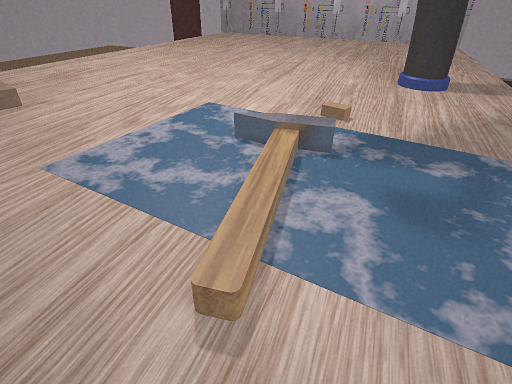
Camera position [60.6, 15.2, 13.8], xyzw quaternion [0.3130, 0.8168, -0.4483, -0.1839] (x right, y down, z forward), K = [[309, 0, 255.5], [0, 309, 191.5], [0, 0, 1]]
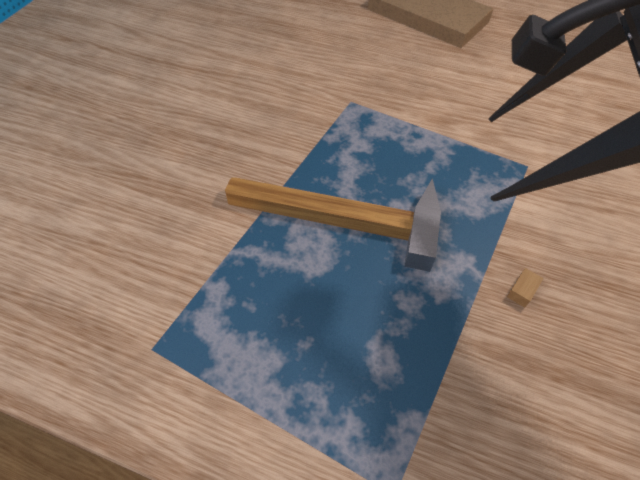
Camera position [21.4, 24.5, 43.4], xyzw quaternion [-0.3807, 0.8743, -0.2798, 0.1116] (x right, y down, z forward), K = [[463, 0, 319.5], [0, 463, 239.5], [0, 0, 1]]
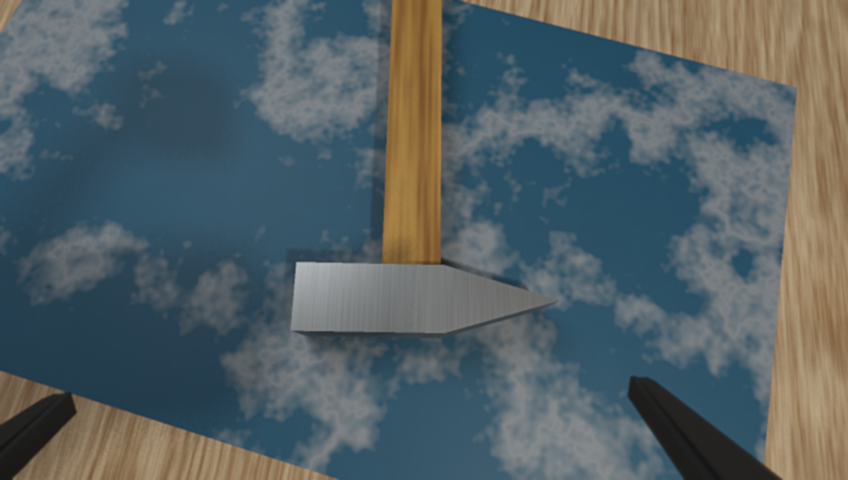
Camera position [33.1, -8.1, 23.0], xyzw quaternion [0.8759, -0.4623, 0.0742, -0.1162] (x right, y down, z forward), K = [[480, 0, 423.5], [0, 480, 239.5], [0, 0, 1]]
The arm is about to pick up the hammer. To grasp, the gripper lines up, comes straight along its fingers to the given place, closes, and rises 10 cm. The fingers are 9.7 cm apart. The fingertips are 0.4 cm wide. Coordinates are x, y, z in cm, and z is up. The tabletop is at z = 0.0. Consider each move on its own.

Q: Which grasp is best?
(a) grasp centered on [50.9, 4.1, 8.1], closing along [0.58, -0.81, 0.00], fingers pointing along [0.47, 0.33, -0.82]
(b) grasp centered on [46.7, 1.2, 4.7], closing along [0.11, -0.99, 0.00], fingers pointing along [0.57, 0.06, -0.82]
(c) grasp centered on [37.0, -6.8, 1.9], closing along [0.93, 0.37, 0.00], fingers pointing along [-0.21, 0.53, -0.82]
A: (c)
